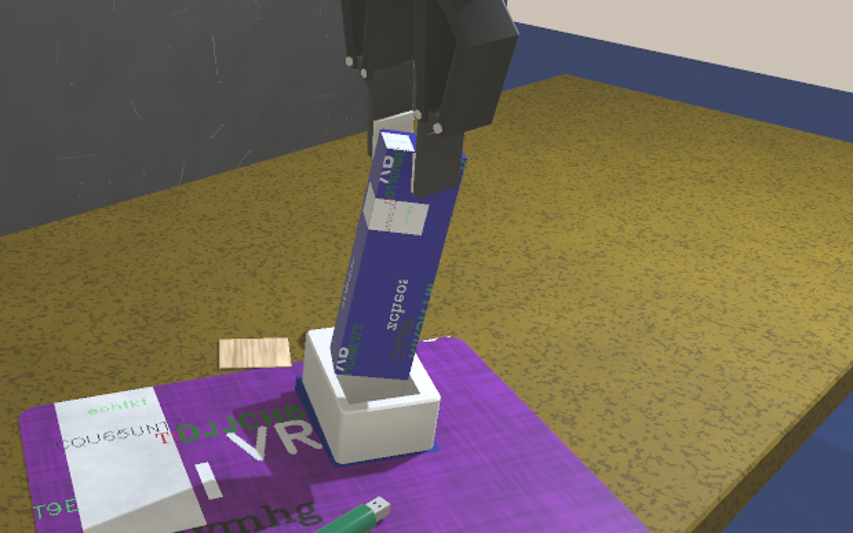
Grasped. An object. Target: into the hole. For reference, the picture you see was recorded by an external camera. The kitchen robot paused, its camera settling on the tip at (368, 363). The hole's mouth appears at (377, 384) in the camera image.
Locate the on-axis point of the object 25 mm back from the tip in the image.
(377, 325)
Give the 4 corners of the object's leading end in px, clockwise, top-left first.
(329, 347), (400, 353), (407, 380), (334, 374)
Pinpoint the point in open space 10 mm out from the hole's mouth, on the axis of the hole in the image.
(379, 370)
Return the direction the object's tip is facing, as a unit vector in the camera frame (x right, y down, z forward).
[-0.19, 0.91, 0.37]
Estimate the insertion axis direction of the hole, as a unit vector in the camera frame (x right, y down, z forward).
[-0.09, 0.90, 0.42]
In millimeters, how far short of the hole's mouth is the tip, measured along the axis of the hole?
23.1 mm
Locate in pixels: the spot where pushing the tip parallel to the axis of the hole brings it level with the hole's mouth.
(364, 397)
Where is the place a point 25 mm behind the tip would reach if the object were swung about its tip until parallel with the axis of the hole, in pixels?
(372, 325)
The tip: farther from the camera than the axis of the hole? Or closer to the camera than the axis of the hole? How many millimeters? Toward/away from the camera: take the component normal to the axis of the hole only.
12.4 mm closer
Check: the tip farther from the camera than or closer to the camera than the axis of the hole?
Closer
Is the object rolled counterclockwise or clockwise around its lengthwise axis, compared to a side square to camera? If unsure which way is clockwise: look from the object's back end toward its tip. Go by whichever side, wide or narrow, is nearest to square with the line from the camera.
Counterclockwise
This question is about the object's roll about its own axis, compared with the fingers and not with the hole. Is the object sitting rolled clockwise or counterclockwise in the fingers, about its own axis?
Clockwise
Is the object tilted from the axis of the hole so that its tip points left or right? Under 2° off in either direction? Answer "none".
Left
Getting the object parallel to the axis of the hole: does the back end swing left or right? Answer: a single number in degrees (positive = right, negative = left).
-6.0
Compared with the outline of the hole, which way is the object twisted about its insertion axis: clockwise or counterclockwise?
It's twisted clockwise.
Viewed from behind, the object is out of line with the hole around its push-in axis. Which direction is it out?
Clockwise
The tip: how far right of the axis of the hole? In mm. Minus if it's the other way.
-6.5
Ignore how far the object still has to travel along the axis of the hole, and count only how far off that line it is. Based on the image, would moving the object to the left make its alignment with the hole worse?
Yes
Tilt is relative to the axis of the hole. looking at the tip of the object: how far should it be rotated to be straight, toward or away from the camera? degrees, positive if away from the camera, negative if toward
+3.2°
